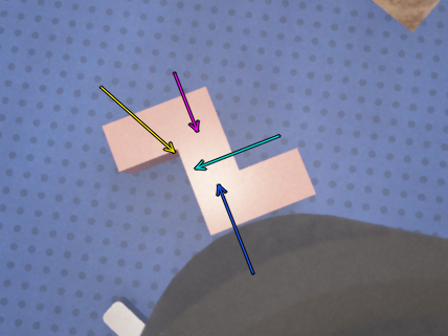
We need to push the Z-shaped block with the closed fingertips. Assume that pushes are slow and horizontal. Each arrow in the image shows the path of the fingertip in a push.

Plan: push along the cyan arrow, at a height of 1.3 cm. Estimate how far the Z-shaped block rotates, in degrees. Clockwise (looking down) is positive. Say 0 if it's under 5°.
0
